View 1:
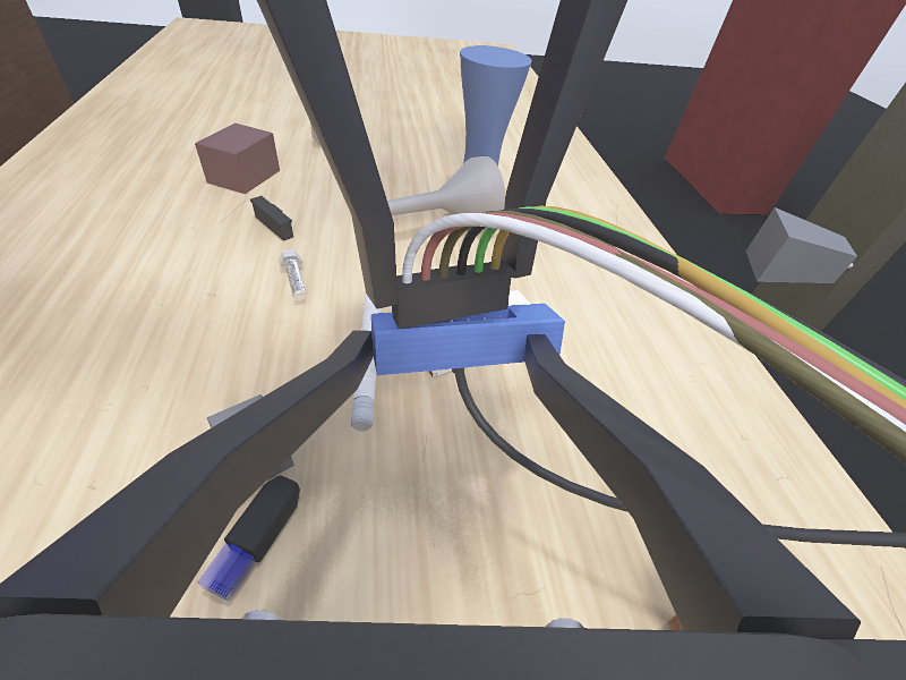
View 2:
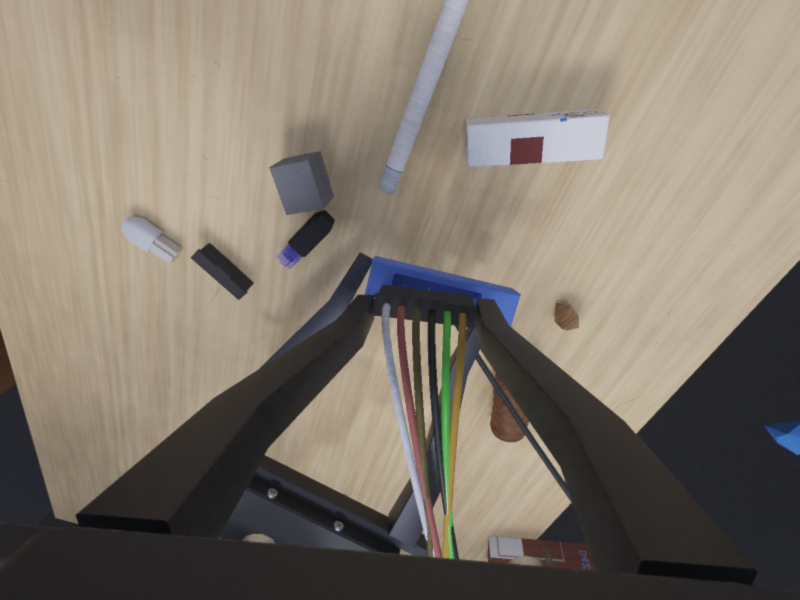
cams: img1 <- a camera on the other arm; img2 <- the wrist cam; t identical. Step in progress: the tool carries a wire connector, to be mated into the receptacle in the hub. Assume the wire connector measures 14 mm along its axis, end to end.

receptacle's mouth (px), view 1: (460, 316)
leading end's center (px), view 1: (451, 312)
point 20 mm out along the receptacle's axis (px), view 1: (462, 260)
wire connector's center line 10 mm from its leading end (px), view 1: (452, 286)
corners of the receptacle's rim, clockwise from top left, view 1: (401, 314), (509, 308), (517, 317), (405, 325)
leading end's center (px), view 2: (425, 298)
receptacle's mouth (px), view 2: (436, 293)
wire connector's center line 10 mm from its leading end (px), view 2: (424, 307)
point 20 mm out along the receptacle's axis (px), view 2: (439, 302)
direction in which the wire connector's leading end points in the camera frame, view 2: [0.09, -0.34, 0.94]
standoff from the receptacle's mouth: 2.8 mm
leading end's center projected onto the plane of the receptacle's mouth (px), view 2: (425, 297)
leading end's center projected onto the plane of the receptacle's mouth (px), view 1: (451, 320)
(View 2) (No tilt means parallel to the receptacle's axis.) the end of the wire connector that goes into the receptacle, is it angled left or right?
right
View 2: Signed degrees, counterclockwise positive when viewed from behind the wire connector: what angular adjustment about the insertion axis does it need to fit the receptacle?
-7
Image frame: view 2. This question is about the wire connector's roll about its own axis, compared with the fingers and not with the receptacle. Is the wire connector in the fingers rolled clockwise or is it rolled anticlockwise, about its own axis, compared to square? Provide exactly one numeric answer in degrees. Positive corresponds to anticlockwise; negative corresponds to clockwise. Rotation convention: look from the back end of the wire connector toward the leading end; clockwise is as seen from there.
-5
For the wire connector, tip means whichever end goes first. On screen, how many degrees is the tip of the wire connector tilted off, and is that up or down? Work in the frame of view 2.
8°, up
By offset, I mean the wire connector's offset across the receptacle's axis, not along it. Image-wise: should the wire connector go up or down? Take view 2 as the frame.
Up
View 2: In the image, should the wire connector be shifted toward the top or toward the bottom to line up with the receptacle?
Toward the top
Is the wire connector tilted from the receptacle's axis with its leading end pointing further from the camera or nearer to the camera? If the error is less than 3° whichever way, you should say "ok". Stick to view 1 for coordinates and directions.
further
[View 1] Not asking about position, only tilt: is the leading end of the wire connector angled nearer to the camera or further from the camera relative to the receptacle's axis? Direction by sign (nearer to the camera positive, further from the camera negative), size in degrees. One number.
-10
